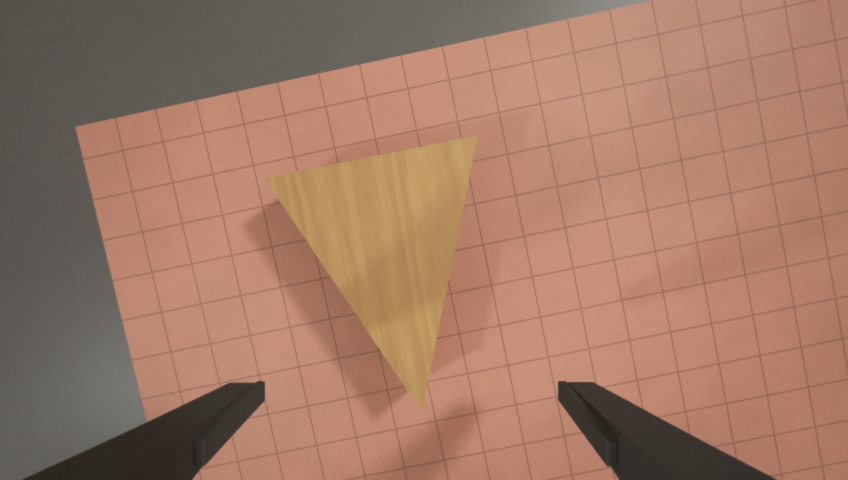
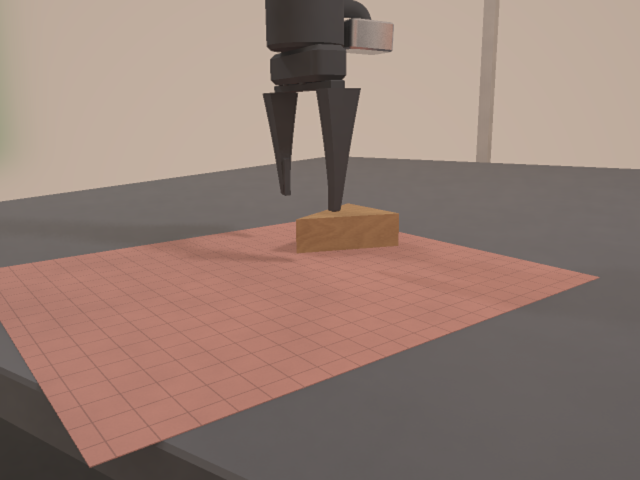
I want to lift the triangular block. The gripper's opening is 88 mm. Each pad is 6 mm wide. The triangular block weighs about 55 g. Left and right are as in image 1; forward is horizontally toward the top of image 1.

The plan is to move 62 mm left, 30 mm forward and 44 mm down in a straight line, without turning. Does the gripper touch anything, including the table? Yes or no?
Yes
